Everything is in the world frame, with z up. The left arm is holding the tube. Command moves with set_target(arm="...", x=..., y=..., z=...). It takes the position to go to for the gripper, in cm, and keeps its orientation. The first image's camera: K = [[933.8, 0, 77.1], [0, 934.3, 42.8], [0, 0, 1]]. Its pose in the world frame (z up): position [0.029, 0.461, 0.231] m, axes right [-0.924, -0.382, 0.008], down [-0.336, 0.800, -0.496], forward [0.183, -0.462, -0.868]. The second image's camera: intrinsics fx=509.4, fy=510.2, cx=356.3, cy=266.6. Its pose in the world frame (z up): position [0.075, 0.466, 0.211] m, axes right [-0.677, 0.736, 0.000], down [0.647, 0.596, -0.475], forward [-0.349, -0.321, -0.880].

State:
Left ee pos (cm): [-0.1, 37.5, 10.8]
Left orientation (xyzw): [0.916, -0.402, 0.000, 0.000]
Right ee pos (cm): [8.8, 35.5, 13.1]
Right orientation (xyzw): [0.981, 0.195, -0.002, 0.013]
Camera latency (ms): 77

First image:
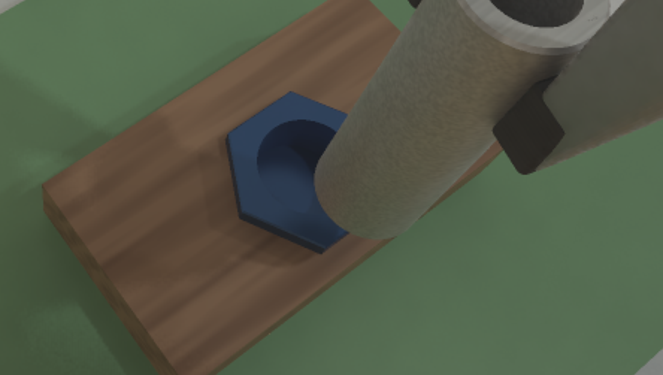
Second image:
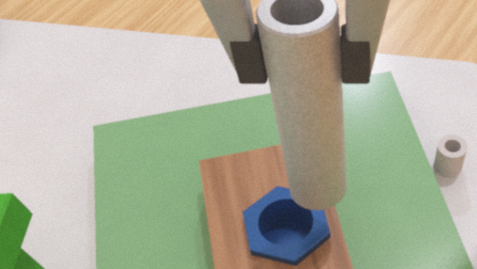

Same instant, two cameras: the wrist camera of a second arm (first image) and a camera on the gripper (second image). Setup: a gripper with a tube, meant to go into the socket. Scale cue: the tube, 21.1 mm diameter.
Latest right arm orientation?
[0.981, 0.195, -0.002, 0.013]
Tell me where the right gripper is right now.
[8.8, 35.5, 13.1]
